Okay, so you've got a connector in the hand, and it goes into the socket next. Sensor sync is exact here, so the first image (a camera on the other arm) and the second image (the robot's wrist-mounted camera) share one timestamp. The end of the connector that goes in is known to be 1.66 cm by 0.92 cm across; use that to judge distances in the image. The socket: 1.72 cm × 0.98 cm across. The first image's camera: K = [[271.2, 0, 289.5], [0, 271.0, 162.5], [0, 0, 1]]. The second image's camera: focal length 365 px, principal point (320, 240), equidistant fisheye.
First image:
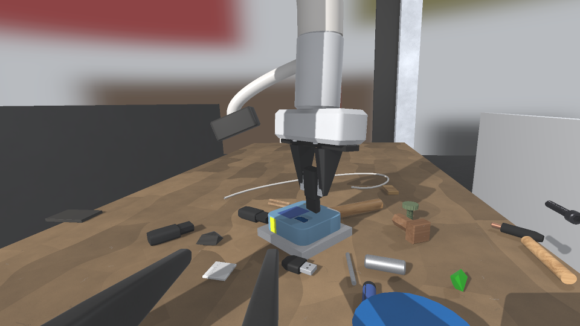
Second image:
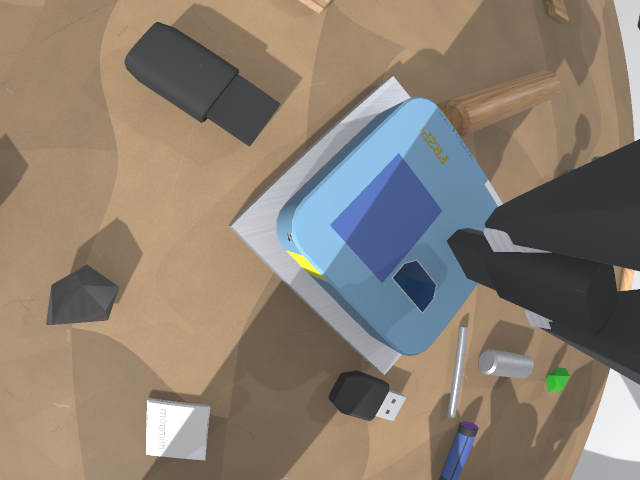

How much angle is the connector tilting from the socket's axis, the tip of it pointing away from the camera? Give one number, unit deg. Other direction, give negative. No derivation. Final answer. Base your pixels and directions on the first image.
8
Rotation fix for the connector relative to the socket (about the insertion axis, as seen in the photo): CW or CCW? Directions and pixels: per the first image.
CCW
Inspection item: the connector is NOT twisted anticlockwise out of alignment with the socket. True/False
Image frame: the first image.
True
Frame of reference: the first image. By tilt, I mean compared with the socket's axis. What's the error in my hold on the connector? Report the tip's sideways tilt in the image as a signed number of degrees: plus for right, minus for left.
2°
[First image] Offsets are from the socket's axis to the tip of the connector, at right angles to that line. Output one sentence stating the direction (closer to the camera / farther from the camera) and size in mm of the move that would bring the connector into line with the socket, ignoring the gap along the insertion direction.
Move it 10.9 mm closer to the camera.
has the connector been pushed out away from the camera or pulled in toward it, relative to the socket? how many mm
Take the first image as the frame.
pushed out away from the camera, 10.9 mm
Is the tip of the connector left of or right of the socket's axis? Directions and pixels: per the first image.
Right
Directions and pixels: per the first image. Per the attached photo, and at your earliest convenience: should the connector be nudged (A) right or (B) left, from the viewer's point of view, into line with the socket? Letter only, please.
B
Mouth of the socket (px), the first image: (301, 219)
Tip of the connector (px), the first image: (314, 209)
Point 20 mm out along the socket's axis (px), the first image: (301, 202)
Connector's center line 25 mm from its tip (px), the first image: (313, 190)
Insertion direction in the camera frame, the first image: [0.03, 0.98, 0.21]
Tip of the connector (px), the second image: (466, 250)
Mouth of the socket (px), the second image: (417, 284)
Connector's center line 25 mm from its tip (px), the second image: (522, 269)
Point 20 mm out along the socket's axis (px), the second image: (458, 295)
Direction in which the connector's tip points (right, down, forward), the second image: [-0.31, -0.18, 0.93]
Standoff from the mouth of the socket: 7.0 mm
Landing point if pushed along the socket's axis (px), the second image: (452, 249)
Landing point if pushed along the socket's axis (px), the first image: (314, 215)
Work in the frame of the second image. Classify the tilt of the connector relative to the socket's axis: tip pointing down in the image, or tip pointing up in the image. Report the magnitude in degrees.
8° up
